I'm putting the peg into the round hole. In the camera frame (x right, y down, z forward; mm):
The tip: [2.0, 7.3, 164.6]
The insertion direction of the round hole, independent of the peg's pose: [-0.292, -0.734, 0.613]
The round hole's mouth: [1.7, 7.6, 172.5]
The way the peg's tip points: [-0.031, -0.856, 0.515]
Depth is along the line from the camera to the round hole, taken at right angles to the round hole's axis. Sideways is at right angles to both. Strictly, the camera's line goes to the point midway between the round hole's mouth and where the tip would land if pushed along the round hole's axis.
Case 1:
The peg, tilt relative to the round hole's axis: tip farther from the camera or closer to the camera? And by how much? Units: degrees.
Closer, 5 degrees
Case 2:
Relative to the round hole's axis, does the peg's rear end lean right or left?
Left
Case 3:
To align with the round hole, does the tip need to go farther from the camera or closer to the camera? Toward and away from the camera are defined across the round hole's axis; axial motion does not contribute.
Farther
